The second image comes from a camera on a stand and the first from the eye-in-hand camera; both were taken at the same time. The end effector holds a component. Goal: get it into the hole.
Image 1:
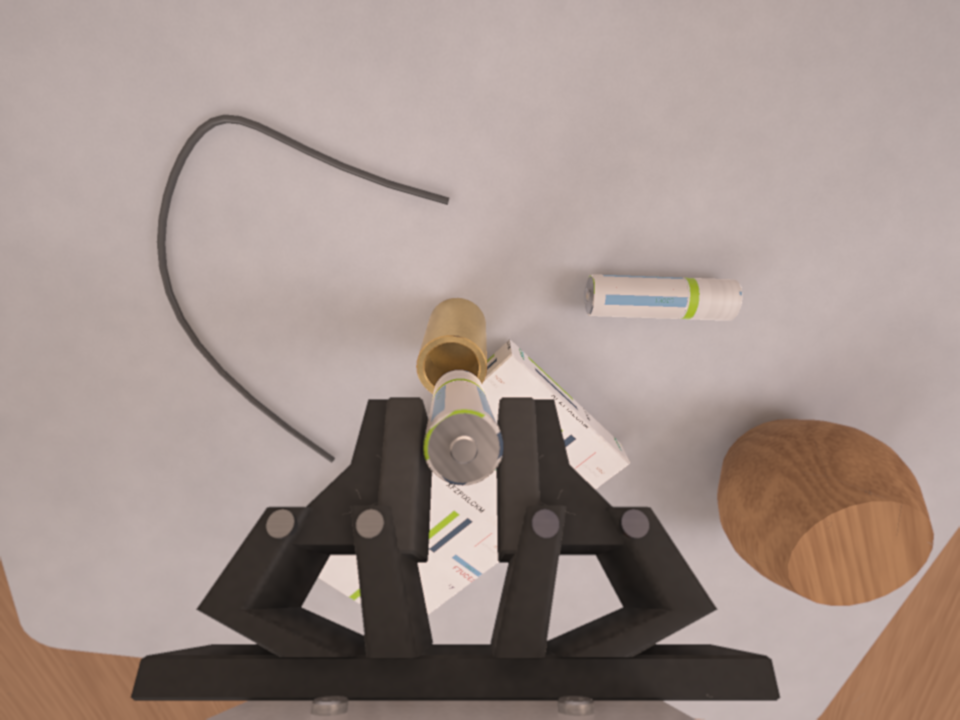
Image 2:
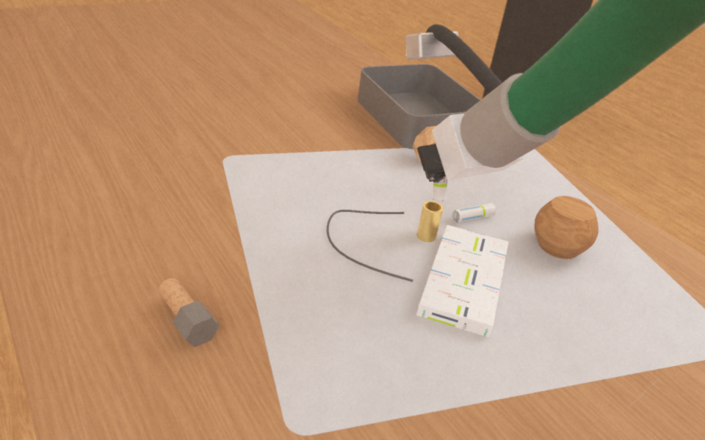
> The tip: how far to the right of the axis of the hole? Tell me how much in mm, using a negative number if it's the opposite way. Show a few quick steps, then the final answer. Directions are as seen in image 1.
Tip at [458, 395], hole at [451, 368]
Gap along the axis ≈ 10.3 mm
Pushed straight in, it lands at [460, 379]
Its miss has a component of 9.8 px to the right
Scale that way ≈ 3.33 px/mm
Offset = 9.8 / 3.33 = 2.9 mm
=> 2.9

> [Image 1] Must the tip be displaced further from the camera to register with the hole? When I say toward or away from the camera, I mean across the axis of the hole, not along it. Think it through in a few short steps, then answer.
Image 1: tip at [458, 395], hole at [451, 368]
Image 2: tip at [438, 199], hole at [433, 206]
Let g be the gap along the axis, d the offset away from image 1's camera, and s the offset to the right in image 1
s ≈ 2.9 mm
In image 1 it looks 7.1 mm out along the axis: 0.42 g + 0.91 d - 0.02 s = 7.1
In image 2 it looks 8.2 mm out along the axis: 0.85 g - 0.45 d + 0.29 s = 8.2
Solving: g = 10.3 mm, d = 3.1 mm
=> no

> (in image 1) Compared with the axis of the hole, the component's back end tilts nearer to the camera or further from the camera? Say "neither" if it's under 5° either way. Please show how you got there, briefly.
If it were straight, the component would be seen about 28° from end-on
It's seen about 11° from end-on
Its back end leans 28 - 11 = 17° nearer to the camera, so its tip points further from the camera
=> nearer

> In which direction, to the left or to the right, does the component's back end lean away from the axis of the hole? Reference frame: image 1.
right
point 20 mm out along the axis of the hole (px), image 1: [447, 400]
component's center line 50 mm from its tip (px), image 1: [463, 448]
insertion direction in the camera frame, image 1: [0.00, -0.40, 0.92]
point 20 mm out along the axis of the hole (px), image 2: [436, 190]
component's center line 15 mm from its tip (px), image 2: [440, 185]
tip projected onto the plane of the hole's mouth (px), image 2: [436, 207]

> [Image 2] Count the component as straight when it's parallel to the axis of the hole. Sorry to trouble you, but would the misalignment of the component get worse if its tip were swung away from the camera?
No
